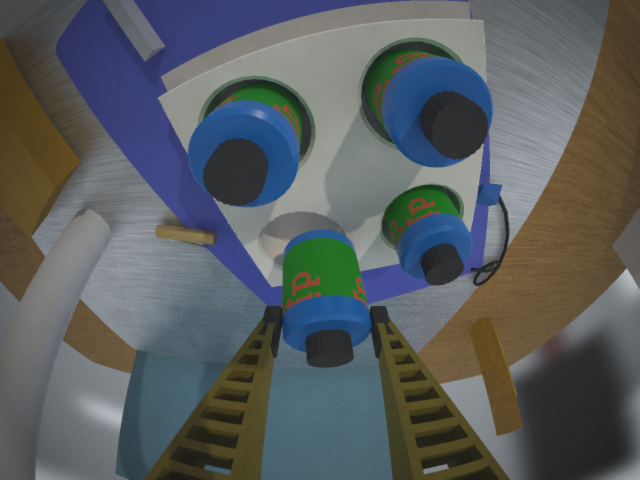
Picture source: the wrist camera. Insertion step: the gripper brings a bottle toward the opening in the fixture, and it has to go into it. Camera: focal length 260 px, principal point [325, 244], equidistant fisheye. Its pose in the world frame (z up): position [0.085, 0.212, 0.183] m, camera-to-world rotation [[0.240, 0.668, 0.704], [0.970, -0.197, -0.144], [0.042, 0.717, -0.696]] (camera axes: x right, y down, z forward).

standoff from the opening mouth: 8.6 mm
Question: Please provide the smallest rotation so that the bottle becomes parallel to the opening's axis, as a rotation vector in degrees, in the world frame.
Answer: [3, -1, 0]
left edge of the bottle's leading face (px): [286, 255]
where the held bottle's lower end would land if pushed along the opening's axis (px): [318, 244]
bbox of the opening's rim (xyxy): [261, 214, 344, 272]
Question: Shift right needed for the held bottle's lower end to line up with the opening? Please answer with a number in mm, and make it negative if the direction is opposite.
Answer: -10.7
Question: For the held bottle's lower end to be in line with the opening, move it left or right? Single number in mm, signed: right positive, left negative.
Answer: -10.7
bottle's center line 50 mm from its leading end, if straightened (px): [321, 324]
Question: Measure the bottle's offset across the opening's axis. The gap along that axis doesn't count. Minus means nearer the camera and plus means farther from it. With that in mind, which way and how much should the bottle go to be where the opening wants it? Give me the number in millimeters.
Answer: +1.9 mm
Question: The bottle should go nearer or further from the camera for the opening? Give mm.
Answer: Further, 1.9 mm.
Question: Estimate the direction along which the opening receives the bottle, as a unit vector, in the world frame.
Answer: [0.00, 0.00, -1.00]
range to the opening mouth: 17.4 cm
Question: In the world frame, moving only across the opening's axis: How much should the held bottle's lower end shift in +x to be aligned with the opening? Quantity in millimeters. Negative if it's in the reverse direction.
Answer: -1.1
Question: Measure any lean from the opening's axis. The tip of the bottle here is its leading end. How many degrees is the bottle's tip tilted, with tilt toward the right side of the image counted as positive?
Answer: -3°
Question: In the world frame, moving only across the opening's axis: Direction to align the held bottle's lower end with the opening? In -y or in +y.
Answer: -y
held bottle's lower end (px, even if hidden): [319, 254]
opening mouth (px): [302, 246]
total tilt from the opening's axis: 3°
